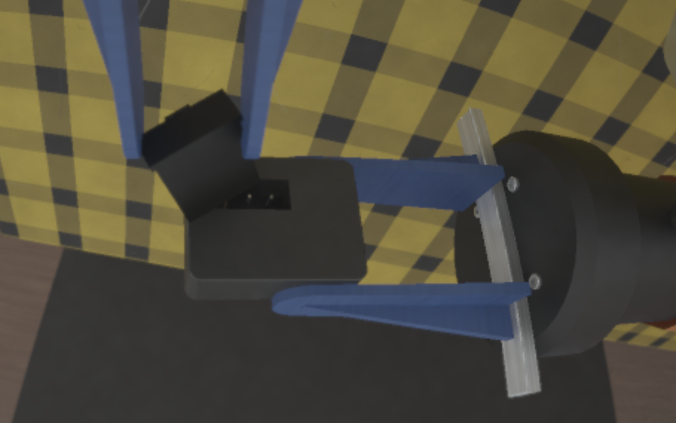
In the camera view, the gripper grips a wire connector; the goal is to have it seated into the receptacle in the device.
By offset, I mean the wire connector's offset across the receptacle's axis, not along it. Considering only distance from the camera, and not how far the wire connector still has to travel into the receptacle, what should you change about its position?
Move it farther from the camera

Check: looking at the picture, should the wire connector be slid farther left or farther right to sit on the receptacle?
Farther right

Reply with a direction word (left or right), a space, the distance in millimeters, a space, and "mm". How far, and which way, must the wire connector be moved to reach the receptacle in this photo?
right 8.4 mm

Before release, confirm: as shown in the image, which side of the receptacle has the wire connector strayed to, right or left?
Left

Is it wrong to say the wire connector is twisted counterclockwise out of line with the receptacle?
No

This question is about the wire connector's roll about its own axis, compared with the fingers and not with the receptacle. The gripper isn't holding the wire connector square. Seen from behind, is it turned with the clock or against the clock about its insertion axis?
It's turned against the clock.

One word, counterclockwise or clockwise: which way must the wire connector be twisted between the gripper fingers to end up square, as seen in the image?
clockwise

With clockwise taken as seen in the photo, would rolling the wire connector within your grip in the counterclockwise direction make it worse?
Yes

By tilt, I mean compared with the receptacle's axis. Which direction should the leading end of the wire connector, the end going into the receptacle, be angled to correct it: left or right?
left

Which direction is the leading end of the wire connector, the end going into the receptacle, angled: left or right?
right

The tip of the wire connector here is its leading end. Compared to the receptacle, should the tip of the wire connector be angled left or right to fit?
Left.
